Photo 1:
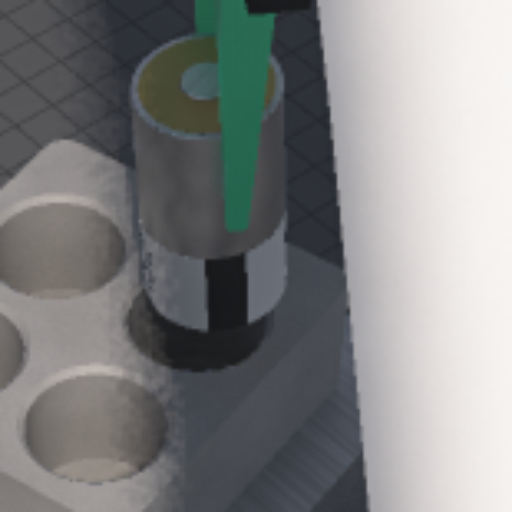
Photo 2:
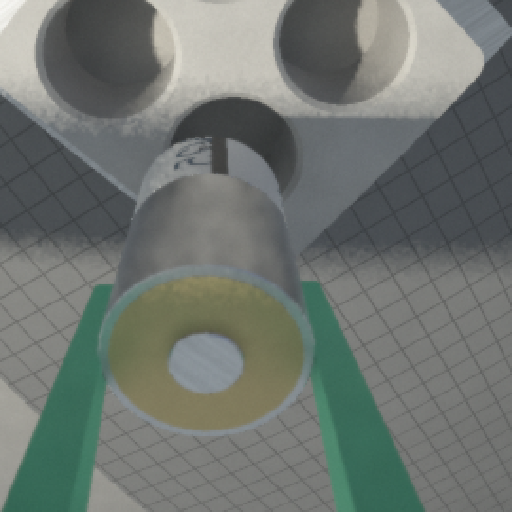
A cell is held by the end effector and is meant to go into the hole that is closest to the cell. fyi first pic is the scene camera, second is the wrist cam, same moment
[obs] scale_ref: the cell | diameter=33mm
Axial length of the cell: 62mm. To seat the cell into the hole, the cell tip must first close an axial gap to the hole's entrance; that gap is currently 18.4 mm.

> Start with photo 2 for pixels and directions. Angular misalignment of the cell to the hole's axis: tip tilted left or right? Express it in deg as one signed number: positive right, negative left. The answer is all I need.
+1.1
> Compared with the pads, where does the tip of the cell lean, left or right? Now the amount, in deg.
Right, 1.3 degrees
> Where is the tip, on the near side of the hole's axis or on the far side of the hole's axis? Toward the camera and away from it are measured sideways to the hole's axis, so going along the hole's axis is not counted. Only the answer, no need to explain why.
Far side
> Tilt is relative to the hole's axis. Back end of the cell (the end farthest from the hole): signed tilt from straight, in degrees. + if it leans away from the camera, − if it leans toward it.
-3.6°
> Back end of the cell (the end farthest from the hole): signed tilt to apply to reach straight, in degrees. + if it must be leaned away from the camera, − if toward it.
3.6°
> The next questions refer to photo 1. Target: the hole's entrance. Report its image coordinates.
(197, 315)
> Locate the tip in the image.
(215, 278)
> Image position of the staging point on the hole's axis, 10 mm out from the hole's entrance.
(198, 286)
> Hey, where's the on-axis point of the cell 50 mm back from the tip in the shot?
(208, 121)
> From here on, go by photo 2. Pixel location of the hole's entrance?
(233, 160)
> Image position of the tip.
(210, 203)
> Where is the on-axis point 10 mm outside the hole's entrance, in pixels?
(235, 176)
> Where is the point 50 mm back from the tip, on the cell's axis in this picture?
(207, 321)
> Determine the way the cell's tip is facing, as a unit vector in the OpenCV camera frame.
[0.01, -0.27, 0.96]
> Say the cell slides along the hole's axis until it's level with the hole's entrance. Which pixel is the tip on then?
(208, 171)
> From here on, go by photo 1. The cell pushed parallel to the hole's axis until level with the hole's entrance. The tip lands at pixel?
(213, 333)
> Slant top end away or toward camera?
away
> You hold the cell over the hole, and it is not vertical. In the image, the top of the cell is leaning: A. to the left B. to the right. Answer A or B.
A
